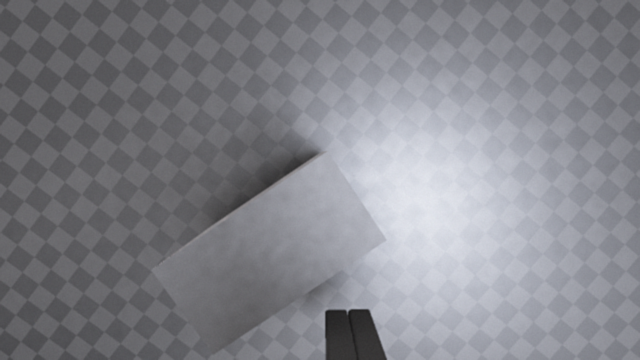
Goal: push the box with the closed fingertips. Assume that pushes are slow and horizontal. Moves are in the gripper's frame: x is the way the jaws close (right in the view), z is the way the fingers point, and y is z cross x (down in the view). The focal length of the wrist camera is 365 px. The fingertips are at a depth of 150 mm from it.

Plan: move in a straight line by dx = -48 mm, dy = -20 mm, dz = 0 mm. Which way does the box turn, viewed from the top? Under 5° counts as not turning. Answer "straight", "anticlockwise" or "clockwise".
clockwise

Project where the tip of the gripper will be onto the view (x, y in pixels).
[229, 292]

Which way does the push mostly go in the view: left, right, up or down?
left
